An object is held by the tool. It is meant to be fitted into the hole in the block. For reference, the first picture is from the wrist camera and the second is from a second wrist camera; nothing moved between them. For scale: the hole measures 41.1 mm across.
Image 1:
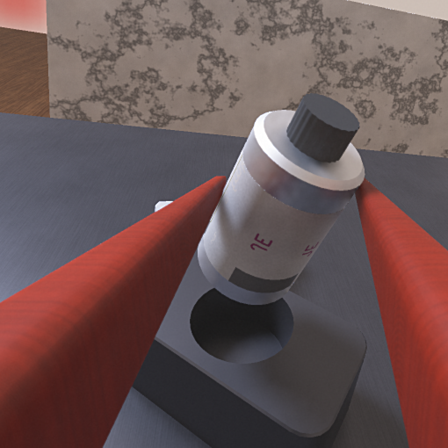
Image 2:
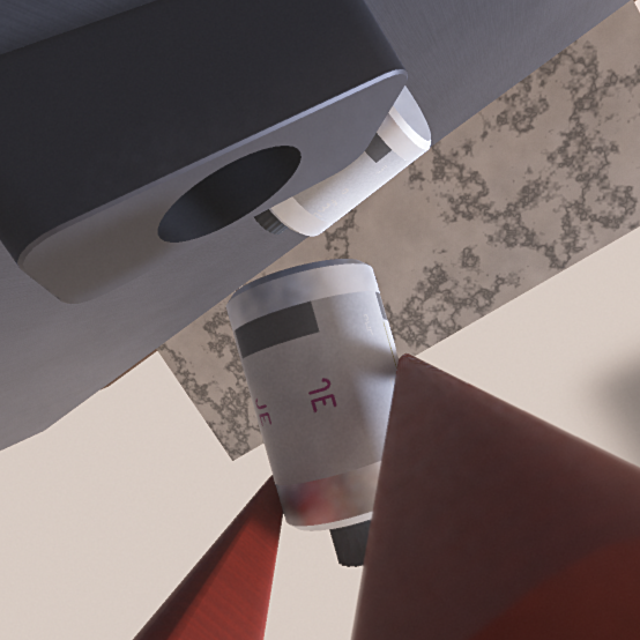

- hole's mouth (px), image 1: (243, 317)
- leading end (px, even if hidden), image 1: (246, 261)
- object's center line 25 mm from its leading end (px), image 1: (272, 216)
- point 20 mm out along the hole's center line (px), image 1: (250, 277)
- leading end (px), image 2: (298, 282)
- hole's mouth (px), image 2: (232, 197)
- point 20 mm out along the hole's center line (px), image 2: (276, 265)
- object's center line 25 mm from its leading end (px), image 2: (325, 376)
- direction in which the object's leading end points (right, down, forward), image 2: [-0.28, -0.96, 0.03]
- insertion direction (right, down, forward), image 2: [-0.54, -0.84, -0.09]
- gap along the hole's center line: 0.0267 m
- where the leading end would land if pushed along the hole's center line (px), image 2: (240, 191)
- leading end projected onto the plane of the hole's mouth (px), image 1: (237, 316)
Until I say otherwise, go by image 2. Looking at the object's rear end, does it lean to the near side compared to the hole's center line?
yes
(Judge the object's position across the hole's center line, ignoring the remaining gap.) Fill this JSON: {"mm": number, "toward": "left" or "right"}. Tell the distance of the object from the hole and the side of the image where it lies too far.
{"mm": 2.5, "toward": "right"}
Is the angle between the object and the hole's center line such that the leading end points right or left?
right
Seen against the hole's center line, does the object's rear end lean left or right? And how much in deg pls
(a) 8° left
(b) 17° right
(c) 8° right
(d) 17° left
d
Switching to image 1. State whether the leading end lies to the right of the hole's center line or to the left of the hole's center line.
left
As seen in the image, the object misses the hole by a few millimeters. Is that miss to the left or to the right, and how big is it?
To the left, 2.4 mm
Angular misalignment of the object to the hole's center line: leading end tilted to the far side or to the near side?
far side
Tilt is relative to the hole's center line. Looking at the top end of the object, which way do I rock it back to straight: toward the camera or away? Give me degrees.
Away from the camera, 10°
